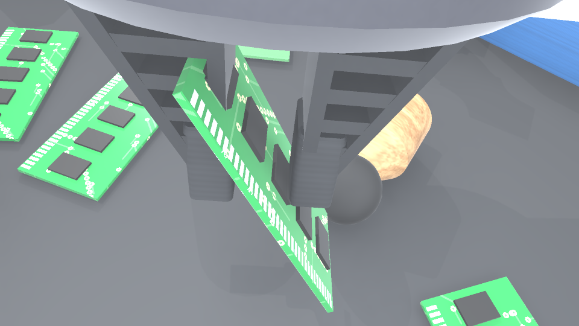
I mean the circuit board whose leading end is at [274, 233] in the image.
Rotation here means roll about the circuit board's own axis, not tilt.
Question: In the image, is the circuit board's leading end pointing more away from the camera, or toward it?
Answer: Toward
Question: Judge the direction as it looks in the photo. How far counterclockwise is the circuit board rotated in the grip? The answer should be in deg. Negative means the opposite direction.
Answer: 27.9
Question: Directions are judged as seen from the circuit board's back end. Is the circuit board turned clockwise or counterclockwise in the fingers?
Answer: Clockwise
